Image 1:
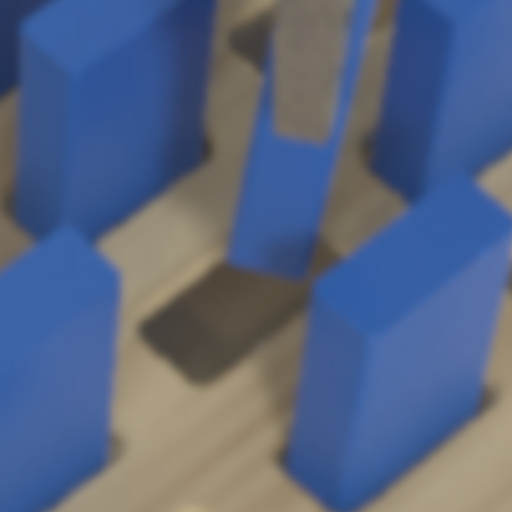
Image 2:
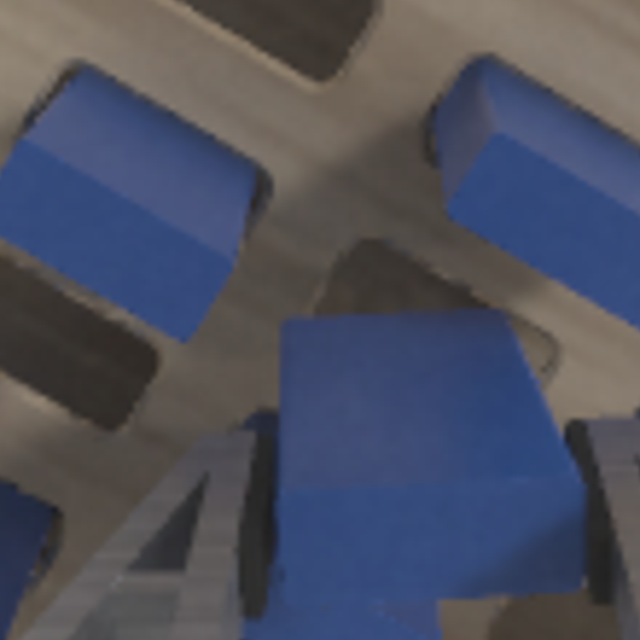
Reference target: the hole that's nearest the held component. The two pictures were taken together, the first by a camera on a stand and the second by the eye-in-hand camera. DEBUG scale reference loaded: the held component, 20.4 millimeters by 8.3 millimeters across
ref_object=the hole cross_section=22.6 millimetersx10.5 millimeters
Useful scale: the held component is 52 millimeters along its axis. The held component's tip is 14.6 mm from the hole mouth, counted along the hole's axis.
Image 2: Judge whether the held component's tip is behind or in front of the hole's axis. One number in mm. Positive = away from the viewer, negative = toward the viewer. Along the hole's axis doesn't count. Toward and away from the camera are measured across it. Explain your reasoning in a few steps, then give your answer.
Image 2: tip at (396, 357), hole at (434, 336)
Image 1: tip at (286, 188), hole at (244, 293)
Let g be the gap along the axis, d the offset away from image 2's camera, and s the offset to the right in image 2
s ≈ -3.7 mm
In image 2 it looks 1.5 mm out along the axis: 0.28 g + 0.96 d + 0.03 s = 1.5
In image 1 it looks 10.9 mm out along the axis: 0.55 g + 0.07 d - 0.83 s = 10.9
Solving: g = 14.6 mm, d = -2.6 mm
So: -2.6
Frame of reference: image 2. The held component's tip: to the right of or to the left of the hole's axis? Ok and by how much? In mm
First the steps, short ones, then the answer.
Tip at (396, 357), hole at (434, 336)
Gap along the axis ≈ 14.6 mm
Pushed straight in, it lands at (394, 313)
Its miss has a component of 38.3 px to the left
Scale that way ≈ 10.38 px/mm
Offset = 38.3 / 10.38 = 3.7 mm
So: left, 3.7 mm
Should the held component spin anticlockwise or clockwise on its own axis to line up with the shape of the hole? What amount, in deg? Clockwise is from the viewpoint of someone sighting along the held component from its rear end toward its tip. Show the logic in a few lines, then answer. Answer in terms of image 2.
Across its tip, its midline runs from (282, 363) to (509, 351)
Matched to the hole, that would run from (298, 301) to (492, 413)
So it's rolled about 34° anticlockwise
So: clockwise, 34°
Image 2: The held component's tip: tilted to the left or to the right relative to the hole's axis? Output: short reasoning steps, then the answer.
Tip at (396, 357)
50 mm back along its center line: (431, 534)
If it were straight, that would be at (403, 572)
The difference has a component of 30.0 px to the right
At about 14.92 px/mm, that's 30.0 / 14.92 = 2.0 mm
Its rear end leans asin(2.0 / 50) = 2° that way, so its tip points to the left
So: left
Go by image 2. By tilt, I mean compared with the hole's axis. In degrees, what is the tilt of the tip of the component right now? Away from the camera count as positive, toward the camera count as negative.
+3°
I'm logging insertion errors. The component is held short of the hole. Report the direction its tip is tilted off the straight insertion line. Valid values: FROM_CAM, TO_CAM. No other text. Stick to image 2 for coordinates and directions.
FROM_CAM
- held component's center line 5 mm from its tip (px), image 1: (292, 162)
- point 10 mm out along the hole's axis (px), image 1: (251, 238)
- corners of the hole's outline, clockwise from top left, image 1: (128, 321), (286, 201), (358, 264), (200, 387)
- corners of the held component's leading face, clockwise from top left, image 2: (279, 318), (507, 306), (510, 396), (284, 408)
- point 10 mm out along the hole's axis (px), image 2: (437, 367)
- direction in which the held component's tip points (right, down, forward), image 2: [-0.06, -0.15, 0.99]
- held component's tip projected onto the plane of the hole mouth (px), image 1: (275, 268)
